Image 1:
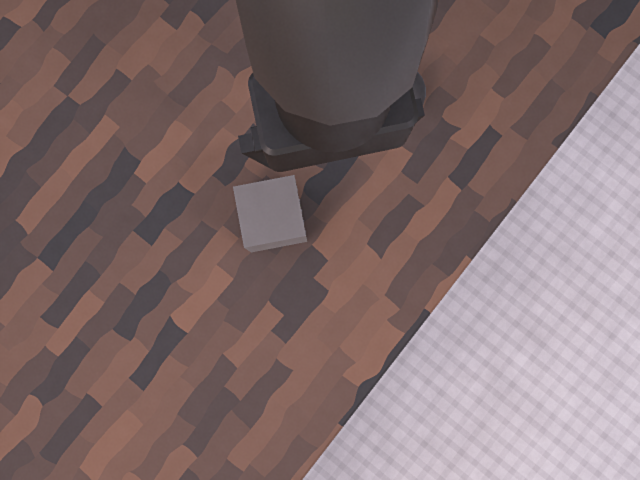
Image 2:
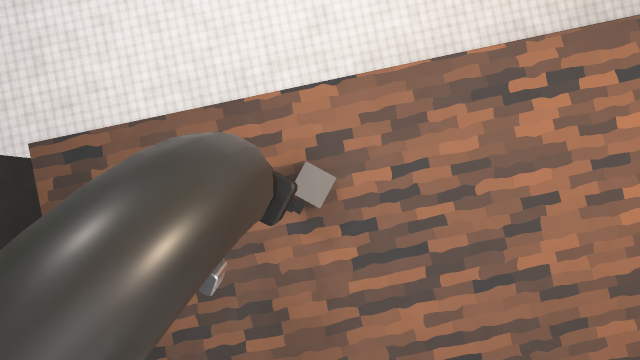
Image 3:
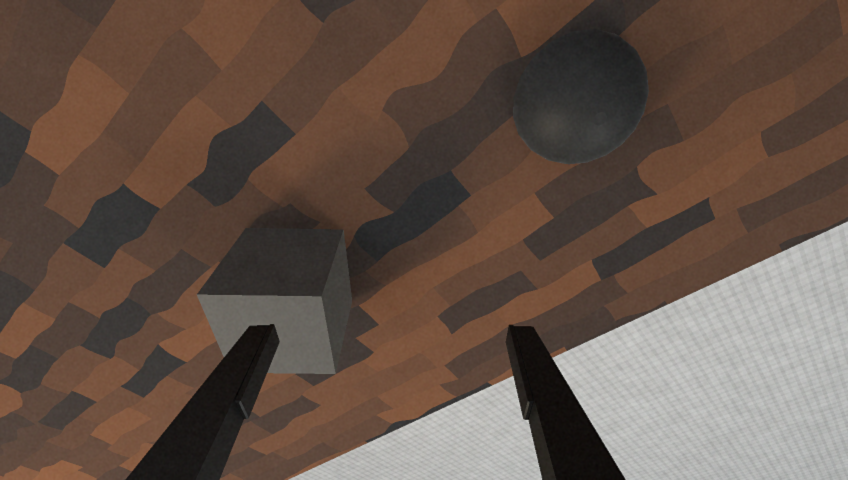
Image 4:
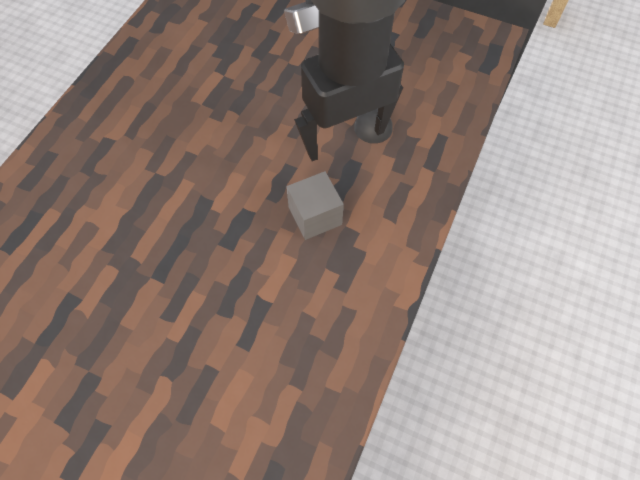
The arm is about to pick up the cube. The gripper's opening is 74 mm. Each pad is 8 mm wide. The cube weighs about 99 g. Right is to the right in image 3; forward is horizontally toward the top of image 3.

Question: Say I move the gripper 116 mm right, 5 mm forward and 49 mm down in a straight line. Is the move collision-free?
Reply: Yes
